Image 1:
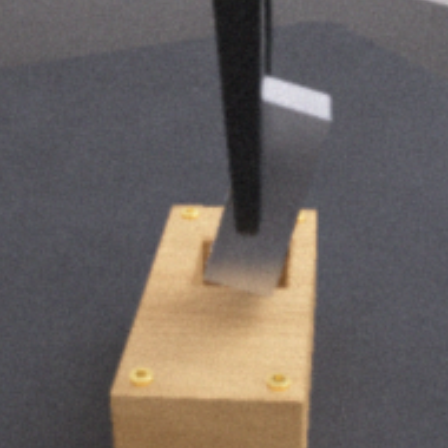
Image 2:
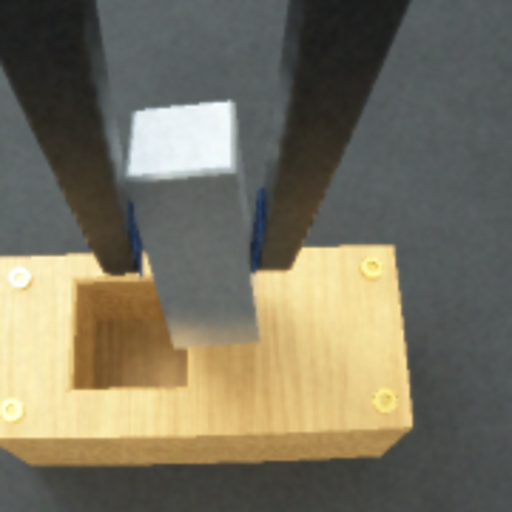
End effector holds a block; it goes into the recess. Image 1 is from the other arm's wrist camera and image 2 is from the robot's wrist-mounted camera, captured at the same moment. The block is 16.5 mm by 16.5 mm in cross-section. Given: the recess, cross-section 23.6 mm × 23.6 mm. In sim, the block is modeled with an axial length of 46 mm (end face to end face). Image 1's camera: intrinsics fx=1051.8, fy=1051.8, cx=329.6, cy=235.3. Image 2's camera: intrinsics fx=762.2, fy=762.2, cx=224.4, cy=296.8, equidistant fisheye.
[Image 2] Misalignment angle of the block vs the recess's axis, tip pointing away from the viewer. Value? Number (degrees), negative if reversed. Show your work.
Tip at (217, 312)
30 mm back along its center line: (195, 208)
If it were straight, that would be at (213, 249)
The difference has a component of 46.8 px away from the viewer
At about 5.46 px/mm, that's 46.8 / 5.46 = 8.6 mm
Its tail end leans asin(8.6 / 30) = 17° that way, so its tip points toward the viewer
Answer: -17
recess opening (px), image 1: (242, 261)
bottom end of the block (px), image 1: (239, 275)
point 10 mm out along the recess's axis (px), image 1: (241, 226)
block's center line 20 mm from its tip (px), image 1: (263, 200)
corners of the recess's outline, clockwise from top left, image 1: (201, 237), (291, 240), (285, 287), (189, 283)
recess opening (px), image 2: (129, 332)
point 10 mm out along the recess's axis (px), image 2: (123, 315)
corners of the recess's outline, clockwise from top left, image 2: (76, 281), (186, 277), (187, 386), (71, 388)
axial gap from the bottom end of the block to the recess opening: 6.7 mm
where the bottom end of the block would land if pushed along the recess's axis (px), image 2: (217, 324)
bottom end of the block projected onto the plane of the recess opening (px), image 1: (240, 299)
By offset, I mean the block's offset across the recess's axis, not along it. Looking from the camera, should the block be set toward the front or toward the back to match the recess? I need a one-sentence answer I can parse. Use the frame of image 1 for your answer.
It should be set toward the back.
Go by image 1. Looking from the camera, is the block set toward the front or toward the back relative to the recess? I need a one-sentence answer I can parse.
It is set toward the front.
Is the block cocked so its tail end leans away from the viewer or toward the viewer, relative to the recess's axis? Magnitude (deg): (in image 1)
away, 4°
